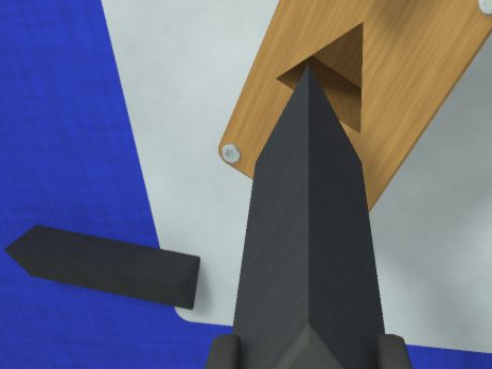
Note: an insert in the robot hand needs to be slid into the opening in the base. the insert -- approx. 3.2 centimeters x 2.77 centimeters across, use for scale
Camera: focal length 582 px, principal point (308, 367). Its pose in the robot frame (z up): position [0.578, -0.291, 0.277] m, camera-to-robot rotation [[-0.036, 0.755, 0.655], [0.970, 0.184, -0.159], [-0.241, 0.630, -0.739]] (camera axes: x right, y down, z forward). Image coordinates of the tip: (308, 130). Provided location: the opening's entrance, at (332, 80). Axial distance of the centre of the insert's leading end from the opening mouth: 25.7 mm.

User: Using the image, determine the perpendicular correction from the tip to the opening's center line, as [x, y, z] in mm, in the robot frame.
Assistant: [-7.3, 1.2, 0.0]
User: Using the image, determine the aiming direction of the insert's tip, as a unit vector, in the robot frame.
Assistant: [-0.08, -0.24, -0.97]
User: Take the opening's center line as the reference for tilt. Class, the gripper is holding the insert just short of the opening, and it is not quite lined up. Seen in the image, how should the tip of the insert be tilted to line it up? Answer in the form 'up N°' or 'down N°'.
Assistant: down 5°
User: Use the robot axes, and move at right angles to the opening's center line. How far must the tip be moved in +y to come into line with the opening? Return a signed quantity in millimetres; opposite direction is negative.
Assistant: +1.2
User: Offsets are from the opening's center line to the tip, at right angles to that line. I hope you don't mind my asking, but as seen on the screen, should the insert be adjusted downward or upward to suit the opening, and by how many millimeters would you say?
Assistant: Upward, 7.3 mm
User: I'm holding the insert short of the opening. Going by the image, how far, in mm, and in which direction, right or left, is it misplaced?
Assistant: 1.4 mm, left
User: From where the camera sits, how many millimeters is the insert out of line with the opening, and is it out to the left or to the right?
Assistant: 1.4 mm, to the left
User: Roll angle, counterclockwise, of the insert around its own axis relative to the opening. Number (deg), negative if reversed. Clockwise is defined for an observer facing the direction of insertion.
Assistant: +27
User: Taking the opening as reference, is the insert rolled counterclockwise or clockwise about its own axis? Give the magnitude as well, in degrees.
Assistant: 27° counterclockwise
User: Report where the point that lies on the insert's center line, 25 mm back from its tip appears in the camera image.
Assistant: (308, 170)
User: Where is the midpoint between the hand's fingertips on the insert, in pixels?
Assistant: (308, 342)
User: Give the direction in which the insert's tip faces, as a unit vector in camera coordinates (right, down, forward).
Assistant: [0.00, -0.71, 0.70]
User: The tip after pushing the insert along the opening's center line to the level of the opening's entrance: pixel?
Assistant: (327, 104)
